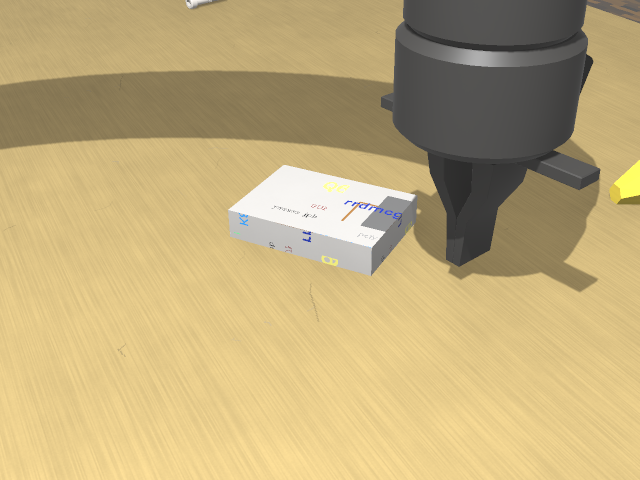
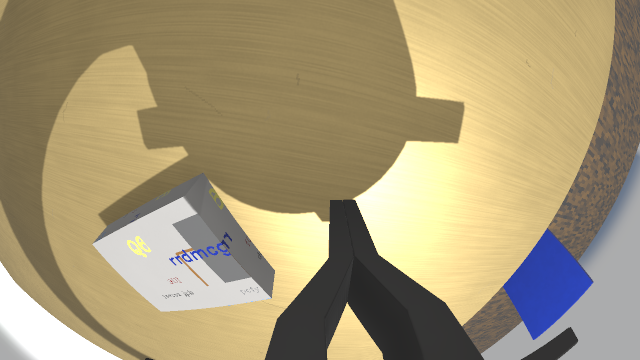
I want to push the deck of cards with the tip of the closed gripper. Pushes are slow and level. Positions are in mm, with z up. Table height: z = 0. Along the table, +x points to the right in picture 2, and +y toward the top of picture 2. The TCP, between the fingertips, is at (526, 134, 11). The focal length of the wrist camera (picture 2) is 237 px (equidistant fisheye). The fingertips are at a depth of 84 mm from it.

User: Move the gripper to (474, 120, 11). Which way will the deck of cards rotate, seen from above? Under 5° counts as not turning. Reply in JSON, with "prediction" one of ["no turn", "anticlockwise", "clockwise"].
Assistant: {"prediction": "no turn"}

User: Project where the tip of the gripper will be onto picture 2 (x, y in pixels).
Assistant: (211, 250)

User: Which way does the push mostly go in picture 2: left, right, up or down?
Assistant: left

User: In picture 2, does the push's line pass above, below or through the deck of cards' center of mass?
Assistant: Through it
